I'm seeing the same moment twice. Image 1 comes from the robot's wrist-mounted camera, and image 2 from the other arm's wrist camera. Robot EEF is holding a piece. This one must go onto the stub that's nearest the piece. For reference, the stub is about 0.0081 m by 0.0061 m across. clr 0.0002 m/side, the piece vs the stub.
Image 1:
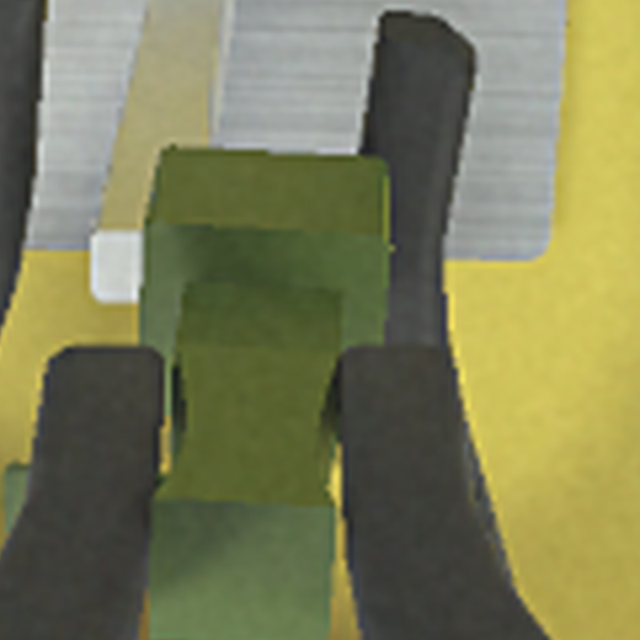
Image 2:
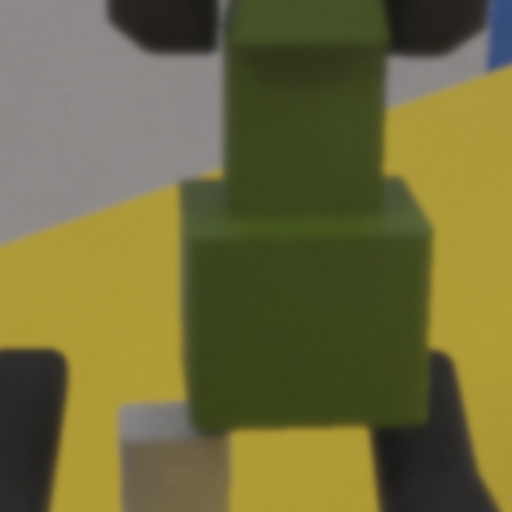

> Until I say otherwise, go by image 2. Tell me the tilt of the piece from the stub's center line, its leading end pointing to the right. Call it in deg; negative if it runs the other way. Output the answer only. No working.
0
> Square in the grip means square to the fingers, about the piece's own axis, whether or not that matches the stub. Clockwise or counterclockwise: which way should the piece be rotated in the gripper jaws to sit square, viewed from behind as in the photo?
Counterclockwise
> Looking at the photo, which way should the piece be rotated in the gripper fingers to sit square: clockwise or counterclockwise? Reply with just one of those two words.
counterclockwise
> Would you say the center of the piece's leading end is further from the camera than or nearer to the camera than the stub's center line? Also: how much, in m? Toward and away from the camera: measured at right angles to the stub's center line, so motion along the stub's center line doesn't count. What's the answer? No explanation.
0.0039 m further
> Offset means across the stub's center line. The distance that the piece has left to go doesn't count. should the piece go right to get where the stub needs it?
no
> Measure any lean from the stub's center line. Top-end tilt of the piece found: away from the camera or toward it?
The top end is tilted 3° away from the camera.
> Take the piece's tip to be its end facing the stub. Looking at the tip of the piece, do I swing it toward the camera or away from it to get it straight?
Away
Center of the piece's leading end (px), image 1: (268,242)
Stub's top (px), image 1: (143,268)
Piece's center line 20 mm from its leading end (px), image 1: (258,362)
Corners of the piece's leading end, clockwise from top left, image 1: (158,142), (388,156), (374,337), (152,324)
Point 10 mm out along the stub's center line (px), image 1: (131,332)
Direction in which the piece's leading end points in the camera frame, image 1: [0.03, -0.46, 0.89]
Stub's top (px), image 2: (173,419)
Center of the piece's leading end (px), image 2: (297,390)
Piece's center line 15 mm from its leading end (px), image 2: (300,199)
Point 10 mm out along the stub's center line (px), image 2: (171,295)
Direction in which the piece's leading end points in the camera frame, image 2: [0.00, 0.93, 0.38]
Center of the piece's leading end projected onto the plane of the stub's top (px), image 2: (297,396)
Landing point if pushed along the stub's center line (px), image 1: (268,238)
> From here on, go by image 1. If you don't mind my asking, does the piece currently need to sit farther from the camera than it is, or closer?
farther
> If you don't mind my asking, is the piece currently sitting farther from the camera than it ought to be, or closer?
closer
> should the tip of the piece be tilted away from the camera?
no
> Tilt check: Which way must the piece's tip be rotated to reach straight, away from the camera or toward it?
The tip must be rotated 3° toward the camera.
